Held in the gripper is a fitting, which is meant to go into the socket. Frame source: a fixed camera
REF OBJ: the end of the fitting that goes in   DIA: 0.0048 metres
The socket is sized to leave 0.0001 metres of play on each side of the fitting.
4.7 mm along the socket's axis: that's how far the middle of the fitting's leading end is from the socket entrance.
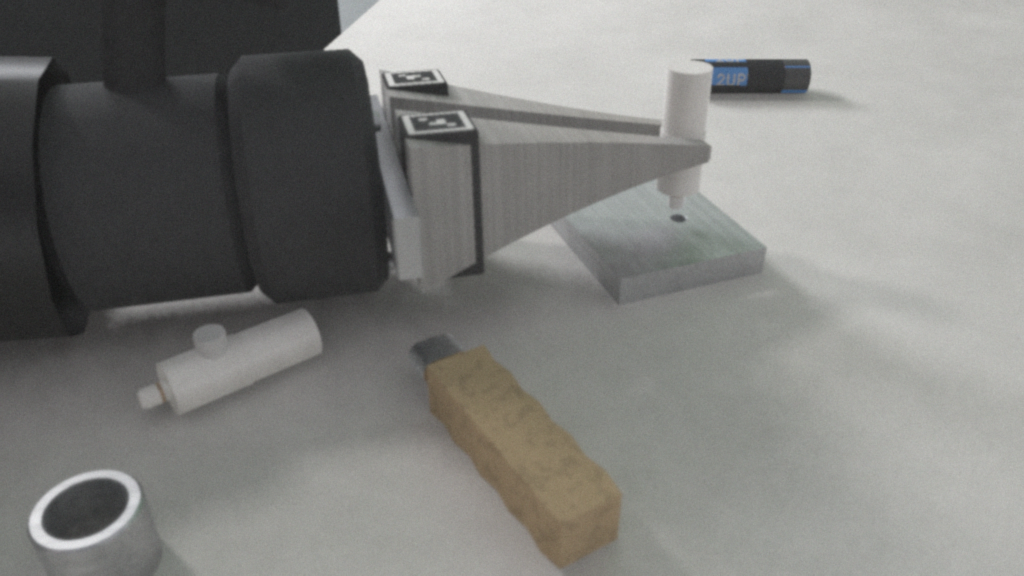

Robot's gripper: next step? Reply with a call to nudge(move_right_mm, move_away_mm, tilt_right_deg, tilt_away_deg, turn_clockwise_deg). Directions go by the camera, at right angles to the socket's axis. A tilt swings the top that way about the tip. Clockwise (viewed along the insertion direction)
nudge(1.3, 1.7, 1, -2, 0)
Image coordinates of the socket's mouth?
[678, 218]
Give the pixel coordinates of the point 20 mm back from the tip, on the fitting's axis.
[682, 143]
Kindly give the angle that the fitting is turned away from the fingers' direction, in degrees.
90
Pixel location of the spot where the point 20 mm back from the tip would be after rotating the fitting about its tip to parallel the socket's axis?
[683, 144]
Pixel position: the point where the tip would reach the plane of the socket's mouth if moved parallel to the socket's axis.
[673, 220]
